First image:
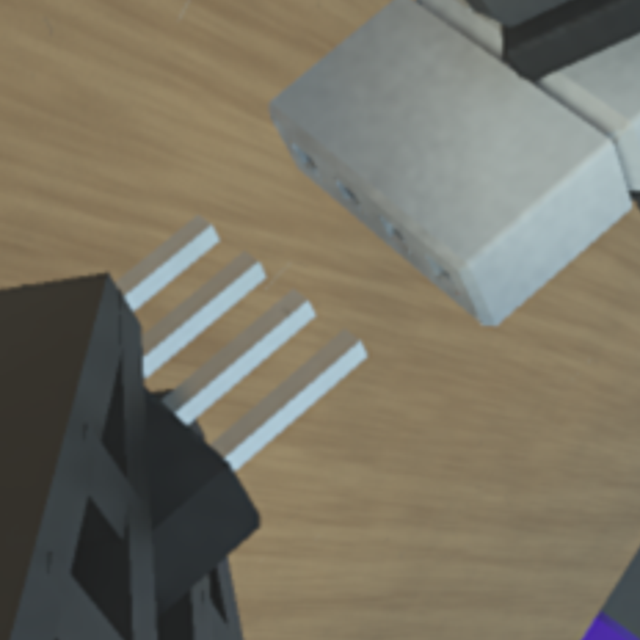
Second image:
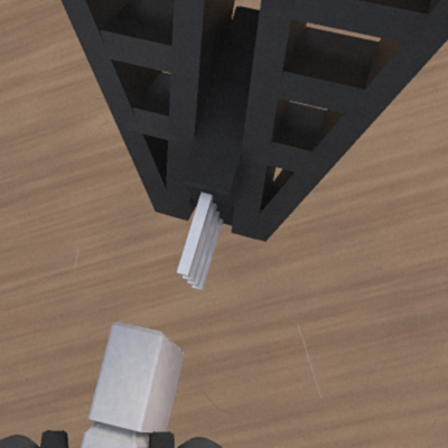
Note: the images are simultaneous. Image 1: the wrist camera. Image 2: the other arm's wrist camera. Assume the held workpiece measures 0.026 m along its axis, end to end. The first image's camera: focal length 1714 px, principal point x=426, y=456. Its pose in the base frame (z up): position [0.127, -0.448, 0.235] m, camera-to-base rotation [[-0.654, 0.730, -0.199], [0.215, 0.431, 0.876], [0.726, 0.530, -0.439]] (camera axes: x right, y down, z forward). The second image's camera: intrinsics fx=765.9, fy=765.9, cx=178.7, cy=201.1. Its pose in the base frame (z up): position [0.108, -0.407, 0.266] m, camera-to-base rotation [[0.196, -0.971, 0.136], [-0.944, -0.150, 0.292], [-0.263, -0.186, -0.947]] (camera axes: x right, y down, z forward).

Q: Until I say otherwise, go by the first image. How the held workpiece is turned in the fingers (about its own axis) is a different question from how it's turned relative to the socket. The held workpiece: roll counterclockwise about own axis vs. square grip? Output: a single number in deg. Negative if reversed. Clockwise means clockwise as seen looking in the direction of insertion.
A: 0

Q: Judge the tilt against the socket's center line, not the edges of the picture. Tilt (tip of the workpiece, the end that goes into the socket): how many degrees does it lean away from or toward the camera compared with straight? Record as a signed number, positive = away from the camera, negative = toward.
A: 6°

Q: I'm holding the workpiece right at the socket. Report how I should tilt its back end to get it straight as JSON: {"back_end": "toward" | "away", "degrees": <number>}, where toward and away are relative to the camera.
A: {"back_end": "away", "degrees": 6}

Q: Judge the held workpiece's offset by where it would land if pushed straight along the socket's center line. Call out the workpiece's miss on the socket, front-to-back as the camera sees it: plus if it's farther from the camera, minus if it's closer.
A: -3.4 mm

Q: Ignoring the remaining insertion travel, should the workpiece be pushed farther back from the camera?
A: Yes.
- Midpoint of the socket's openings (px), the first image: x=372, y=216
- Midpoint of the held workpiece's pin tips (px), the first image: x=279, y=282
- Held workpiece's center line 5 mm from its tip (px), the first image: x=192, y=355
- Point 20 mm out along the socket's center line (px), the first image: x=33, y=503
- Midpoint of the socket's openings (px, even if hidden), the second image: x=152, y=336
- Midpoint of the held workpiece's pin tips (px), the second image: x=190, y=282
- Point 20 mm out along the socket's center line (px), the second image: x=197, y=149
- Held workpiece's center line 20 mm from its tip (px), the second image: x=247, y=94
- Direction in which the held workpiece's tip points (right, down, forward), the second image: [-0.29, 0.94, -0.18]
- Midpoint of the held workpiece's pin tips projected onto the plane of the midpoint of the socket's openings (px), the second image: x=177, y=340
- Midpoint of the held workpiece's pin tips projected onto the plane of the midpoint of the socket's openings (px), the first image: x=378, y=198
